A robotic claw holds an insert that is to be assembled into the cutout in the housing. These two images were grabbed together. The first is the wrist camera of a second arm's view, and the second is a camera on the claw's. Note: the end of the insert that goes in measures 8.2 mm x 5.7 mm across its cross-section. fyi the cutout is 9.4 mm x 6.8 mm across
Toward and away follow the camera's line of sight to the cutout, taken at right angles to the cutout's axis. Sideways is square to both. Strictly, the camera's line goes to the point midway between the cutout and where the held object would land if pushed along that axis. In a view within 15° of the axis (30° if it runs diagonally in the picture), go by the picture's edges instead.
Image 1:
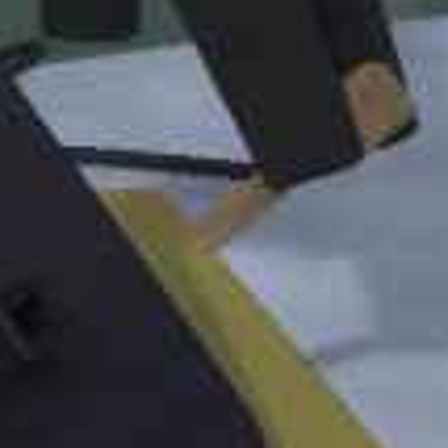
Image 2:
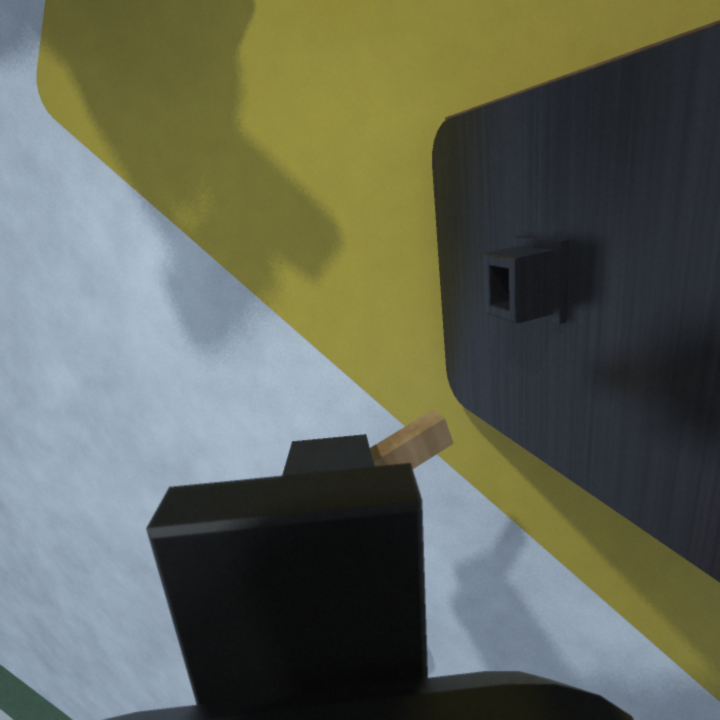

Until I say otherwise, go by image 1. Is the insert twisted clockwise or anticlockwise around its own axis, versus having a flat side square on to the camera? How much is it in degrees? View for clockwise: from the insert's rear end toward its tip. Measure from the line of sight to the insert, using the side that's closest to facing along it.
Can't tell exactly from this view: probably between 15° clockwise and 16° anticlockwise. I'd look again from closer, or from another side.

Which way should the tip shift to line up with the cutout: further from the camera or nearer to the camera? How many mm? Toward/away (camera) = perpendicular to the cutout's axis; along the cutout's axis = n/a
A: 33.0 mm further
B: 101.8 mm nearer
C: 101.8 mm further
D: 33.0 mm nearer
D

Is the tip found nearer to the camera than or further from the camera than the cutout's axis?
Further

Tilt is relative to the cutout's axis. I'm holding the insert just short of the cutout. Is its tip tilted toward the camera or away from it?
Toward the camera.

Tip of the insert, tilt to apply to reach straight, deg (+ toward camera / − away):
-14°
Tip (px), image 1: [202, 240]
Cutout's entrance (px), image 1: [34, 313]
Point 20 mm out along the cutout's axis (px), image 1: [101, 253]
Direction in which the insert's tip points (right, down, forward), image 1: [-0.72, 0.50, 0.49]
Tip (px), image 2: [443, 426]
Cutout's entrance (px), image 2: [498, 287]
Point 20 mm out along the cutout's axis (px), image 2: [421, 305]
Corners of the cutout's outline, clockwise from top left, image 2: [489, 265], [508, 269], [508, 310], [490, 304]
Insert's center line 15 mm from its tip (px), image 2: [394, 456]
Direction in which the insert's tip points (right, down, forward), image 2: [0.85, -0.47, 0.22]
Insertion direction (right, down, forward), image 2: [0.93, -0.24, 0.29]
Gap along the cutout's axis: 14.4 mm
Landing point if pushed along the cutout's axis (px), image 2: [490, 410]
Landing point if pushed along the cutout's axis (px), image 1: [154, 279]

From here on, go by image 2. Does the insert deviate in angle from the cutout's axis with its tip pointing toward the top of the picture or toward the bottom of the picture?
Up

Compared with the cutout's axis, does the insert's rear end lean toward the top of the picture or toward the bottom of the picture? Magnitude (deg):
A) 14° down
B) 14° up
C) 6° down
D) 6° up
A

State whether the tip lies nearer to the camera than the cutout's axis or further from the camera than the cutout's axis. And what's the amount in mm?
Further, 19.1 mm
